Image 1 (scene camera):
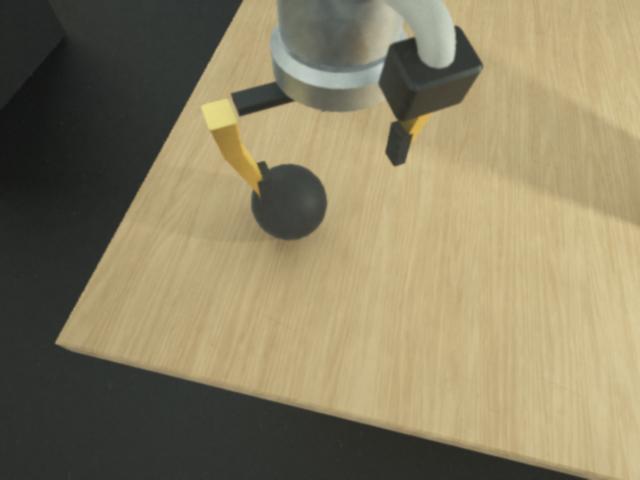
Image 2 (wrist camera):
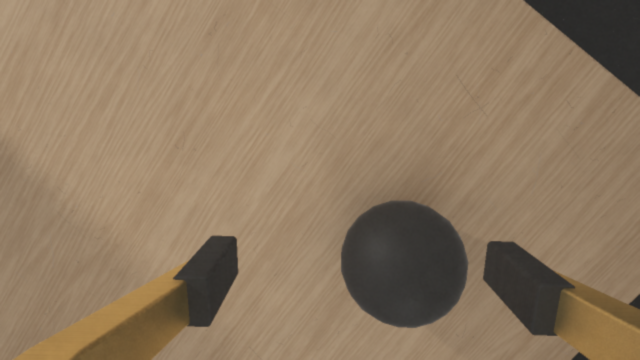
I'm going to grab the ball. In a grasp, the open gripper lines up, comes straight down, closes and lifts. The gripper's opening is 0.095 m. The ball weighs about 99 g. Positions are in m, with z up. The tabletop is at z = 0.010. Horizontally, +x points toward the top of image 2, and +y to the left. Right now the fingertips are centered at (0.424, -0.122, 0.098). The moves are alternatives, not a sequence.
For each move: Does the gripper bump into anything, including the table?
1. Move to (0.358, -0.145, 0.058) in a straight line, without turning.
No
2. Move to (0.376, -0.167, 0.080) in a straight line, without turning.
No
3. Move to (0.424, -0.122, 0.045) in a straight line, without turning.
Yes
